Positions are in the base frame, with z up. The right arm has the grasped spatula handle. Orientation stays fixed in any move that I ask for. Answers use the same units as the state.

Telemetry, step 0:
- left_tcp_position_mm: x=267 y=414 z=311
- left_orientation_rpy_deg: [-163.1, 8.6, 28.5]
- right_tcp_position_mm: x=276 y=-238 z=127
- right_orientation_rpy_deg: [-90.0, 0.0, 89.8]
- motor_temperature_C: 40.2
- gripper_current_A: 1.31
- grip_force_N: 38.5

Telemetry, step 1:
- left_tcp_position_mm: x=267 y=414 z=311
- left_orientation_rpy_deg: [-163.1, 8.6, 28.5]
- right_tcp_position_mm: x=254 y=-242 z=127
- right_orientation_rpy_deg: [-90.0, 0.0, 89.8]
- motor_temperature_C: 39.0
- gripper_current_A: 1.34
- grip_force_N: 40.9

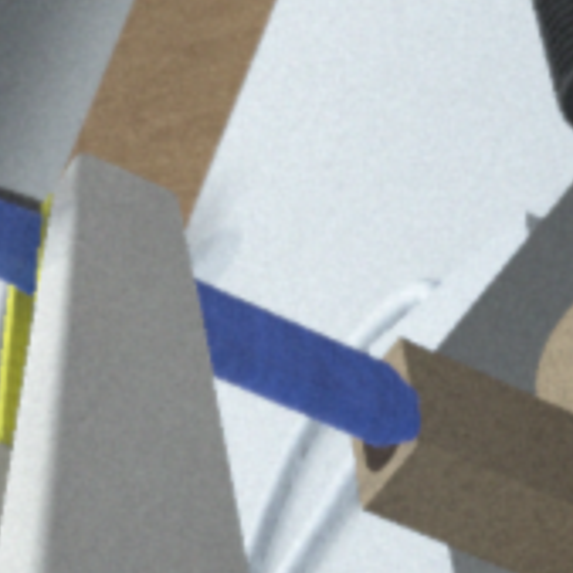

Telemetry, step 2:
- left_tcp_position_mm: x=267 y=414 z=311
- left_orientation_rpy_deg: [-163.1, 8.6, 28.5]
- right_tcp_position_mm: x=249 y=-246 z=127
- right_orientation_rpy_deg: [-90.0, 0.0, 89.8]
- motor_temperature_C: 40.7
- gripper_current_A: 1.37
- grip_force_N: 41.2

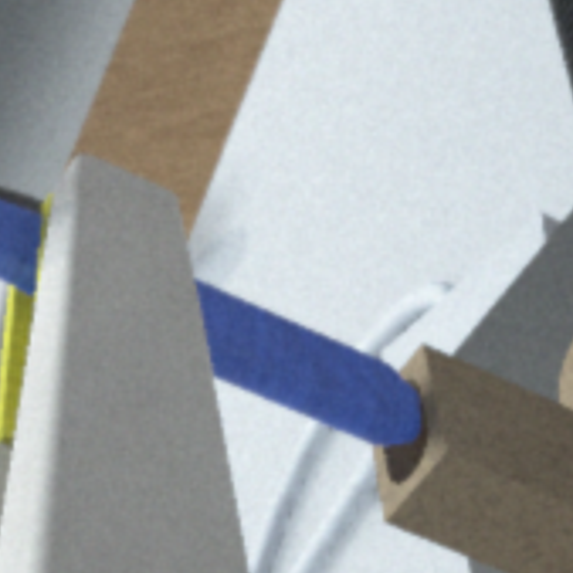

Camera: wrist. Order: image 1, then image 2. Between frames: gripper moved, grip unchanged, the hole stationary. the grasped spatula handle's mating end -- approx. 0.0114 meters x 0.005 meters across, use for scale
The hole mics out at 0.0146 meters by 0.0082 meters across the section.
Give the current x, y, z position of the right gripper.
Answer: x=249 y=-246 z=127
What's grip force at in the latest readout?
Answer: 41.2 N
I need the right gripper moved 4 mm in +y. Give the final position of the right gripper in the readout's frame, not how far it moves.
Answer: x=249 y=-242 z=127
